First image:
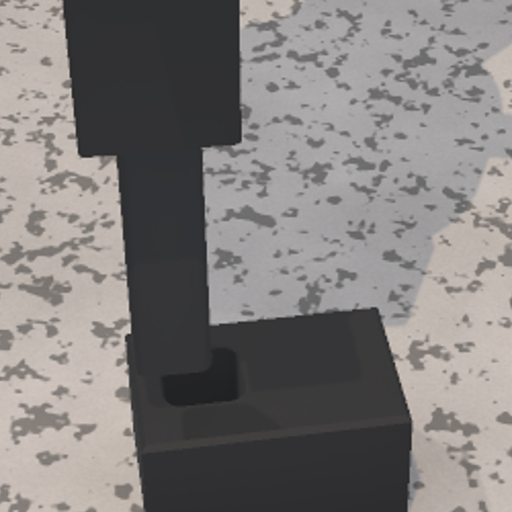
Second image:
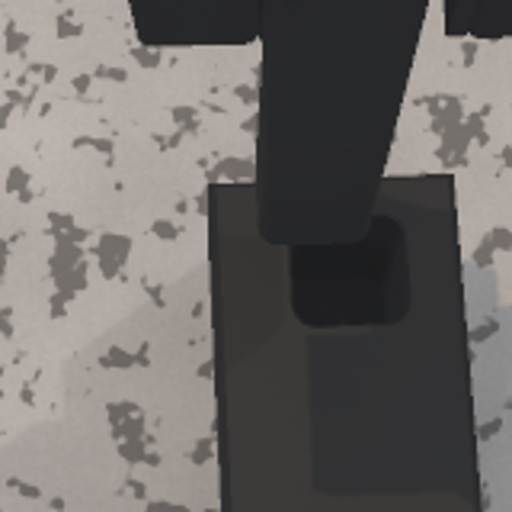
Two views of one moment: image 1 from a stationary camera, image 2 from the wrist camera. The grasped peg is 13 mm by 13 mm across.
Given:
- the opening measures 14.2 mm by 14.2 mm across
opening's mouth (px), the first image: (201, 375)
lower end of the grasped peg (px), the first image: (171, 349)
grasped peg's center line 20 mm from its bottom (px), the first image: (165, 258)
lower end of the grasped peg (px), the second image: (312, 191)
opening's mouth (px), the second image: (348, 269)
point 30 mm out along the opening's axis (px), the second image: (374, 164)
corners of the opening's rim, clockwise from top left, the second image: (288, 217), (401, 213), (409, 321), (295, 326)
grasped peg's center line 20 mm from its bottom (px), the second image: (324, 111)
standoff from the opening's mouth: 11.5 mm
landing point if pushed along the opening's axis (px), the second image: (306, 230)
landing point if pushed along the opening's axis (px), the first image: (174, 397)
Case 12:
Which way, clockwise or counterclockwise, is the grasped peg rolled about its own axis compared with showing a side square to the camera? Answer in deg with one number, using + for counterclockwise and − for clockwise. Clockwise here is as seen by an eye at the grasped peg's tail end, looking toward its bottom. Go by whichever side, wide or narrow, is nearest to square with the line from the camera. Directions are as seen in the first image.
+3
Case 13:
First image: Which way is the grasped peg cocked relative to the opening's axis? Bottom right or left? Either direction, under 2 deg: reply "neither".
neither
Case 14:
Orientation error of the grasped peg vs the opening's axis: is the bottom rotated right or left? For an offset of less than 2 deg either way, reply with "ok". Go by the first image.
ok
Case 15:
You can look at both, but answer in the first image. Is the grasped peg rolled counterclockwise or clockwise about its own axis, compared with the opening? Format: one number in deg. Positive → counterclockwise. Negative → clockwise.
-1
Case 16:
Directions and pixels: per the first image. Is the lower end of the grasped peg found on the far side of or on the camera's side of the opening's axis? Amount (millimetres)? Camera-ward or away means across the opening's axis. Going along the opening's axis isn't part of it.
5.4 mm to the camera's side
